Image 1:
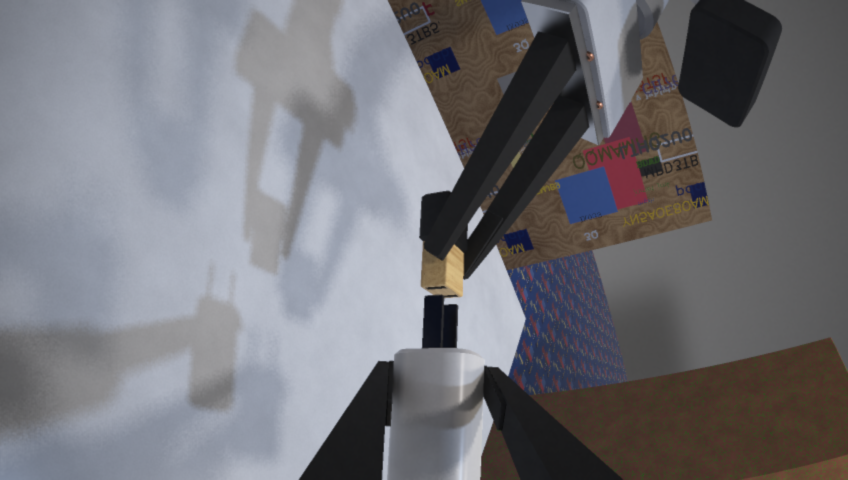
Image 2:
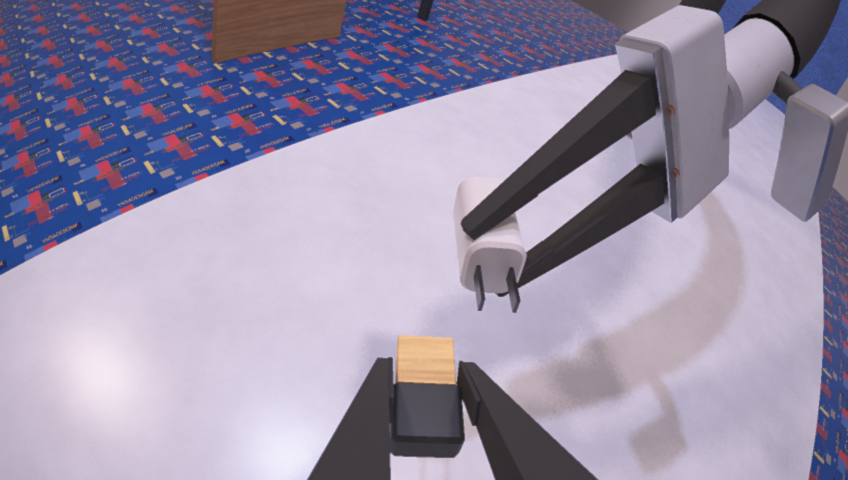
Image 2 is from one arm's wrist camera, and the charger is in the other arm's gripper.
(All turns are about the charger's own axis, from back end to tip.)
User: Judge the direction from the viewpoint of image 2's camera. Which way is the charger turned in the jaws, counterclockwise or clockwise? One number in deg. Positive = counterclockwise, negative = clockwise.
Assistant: -29
